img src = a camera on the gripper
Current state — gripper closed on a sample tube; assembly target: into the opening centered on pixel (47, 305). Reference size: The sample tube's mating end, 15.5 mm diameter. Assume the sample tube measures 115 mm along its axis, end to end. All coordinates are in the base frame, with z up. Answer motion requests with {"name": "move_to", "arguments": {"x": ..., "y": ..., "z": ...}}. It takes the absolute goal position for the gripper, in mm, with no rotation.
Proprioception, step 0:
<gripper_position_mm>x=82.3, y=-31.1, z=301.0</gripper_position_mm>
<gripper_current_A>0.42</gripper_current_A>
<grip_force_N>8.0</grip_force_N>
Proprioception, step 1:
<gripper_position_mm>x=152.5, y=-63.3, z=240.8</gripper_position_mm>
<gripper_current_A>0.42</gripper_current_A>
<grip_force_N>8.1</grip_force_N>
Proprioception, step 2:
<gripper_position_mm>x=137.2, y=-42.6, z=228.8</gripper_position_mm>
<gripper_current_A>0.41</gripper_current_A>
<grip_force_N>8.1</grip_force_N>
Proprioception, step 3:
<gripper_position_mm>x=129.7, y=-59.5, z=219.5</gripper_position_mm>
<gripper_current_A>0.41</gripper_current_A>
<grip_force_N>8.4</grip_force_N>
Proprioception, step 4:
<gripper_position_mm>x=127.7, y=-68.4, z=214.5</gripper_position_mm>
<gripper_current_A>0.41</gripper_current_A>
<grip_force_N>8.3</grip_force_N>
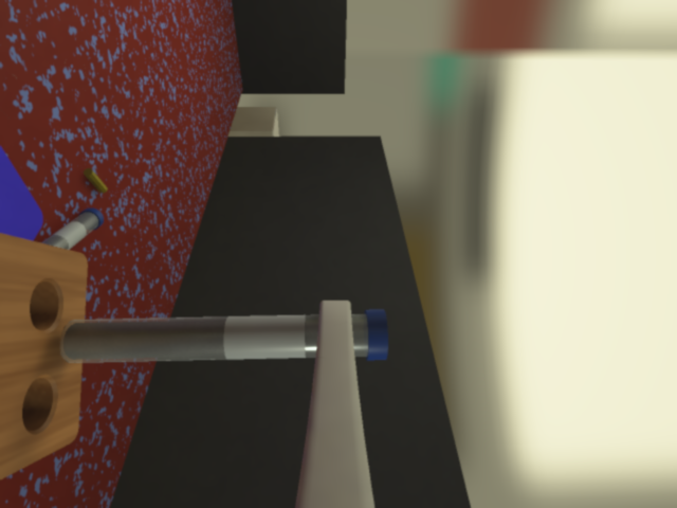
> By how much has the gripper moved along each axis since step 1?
x=-24.8, y=-5.1, z=-26.3

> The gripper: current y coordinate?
-68.4

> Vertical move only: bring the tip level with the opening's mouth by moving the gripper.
{"name": "move_to", "arguments": {"x": 127.7, "y": -68.4, "z": 211.0}}
